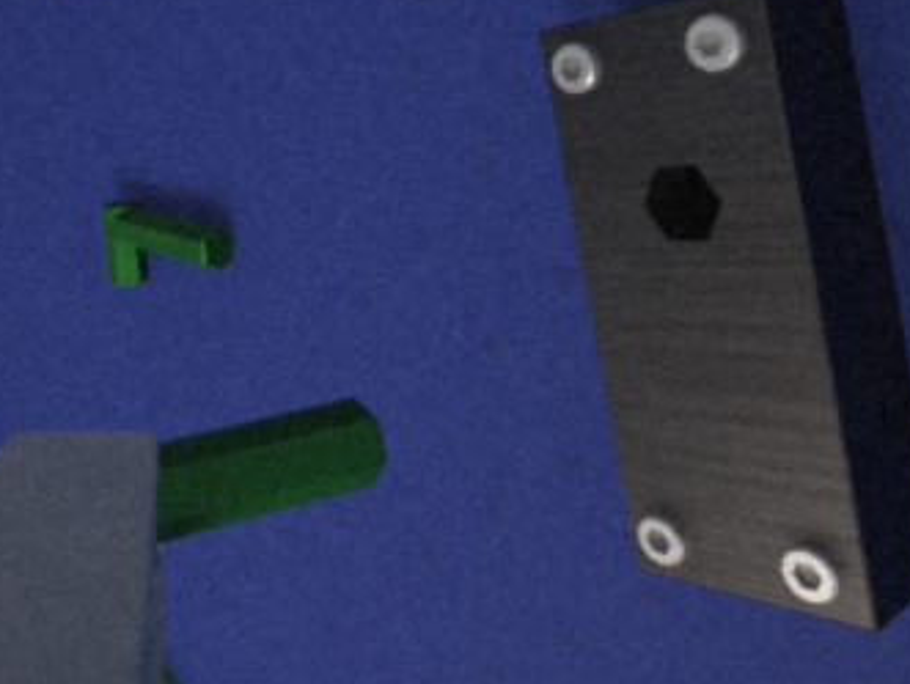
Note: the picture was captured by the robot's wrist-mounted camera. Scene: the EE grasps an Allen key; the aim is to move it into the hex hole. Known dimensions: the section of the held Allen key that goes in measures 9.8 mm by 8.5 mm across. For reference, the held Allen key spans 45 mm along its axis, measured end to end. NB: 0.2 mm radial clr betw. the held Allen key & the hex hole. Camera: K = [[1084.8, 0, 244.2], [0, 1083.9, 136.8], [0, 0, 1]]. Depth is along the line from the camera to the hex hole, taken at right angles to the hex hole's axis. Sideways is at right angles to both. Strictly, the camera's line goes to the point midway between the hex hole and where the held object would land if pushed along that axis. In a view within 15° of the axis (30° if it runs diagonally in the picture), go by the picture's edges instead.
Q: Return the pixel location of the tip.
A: [368, 439]
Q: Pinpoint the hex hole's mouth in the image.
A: [681, 203]
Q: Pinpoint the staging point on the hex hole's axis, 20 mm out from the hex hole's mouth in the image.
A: [571, 240]
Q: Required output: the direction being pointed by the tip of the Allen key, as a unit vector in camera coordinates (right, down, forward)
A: [0.92, -0.12, 0.36]
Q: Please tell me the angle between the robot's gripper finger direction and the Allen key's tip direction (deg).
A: 65.6 degrees
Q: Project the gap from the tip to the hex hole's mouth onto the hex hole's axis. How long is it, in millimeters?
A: 34.9 mm
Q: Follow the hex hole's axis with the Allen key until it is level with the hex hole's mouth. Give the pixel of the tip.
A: [566, 354]
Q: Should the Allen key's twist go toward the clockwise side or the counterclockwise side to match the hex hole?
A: counterclockwise
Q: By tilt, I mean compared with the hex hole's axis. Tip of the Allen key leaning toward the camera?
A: Yes
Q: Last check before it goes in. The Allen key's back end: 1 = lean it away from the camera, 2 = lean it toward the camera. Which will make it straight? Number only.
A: 2
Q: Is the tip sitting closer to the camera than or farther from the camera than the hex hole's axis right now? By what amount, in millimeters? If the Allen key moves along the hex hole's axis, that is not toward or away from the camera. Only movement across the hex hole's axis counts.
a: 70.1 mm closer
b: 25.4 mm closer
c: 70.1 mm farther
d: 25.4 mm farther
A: d
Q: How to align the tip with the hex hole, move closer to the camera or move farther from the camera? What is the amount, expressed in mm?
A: Closer, 25.4 mm
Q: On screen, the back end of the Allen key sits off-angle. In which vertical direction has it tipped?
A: Up
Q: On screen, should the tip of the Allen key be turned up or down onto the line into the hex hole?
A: up
